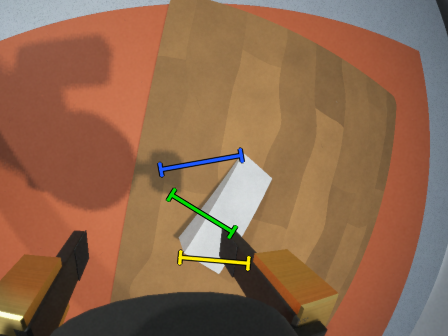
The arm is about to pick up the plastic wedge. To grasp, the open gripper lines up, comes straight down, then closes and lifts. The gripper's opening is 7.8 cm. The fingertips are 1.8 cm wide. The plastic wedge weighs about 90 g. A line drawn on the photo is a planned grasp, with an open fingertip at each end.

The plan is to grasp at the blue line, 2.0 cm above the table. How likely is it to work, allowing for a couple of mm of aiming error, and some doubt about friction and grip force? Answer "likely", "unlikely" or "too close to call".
unlikely
